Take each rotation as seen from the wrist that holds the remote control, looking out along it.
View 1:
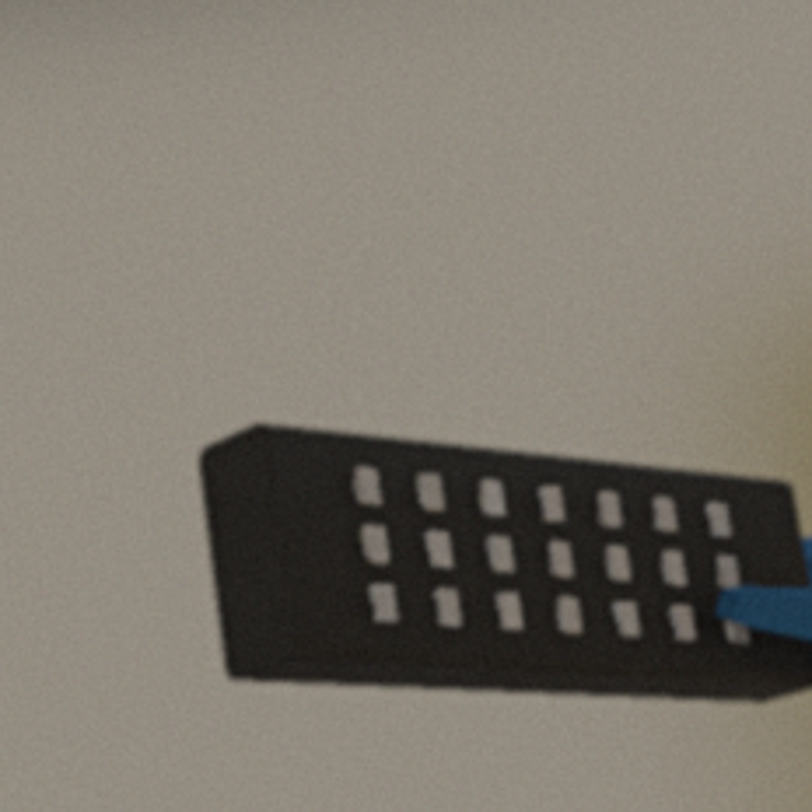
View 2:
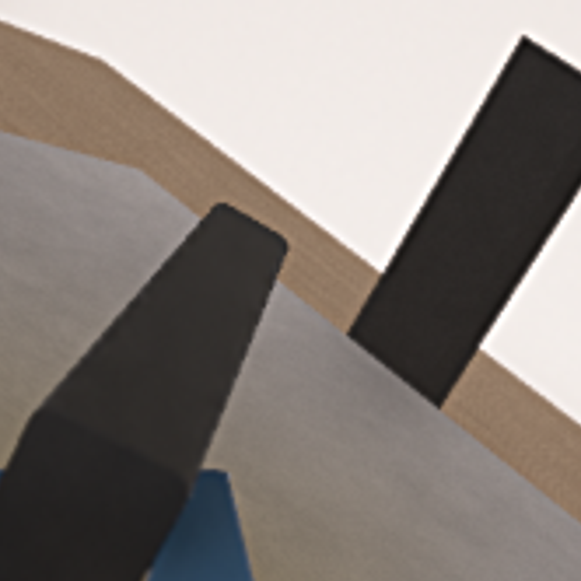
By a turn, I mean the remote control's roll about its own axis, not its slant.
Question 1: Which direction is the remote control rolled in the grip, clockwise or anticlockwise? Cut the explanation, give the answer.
clockwise
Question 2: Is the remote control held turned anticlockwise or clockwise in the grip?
clockwise
